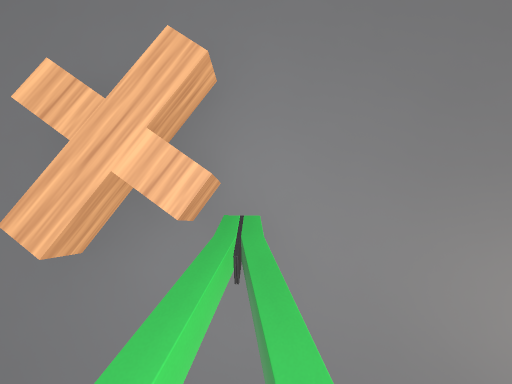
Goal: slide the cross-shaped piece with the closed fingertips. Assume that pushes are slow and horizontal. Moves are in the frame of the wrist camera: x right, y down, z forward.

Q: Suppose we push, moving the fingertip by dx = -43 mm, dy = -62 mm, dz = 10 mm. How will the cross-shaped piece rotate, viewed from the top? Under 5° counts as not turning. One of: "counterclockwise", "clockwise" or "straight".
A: counterclockwise
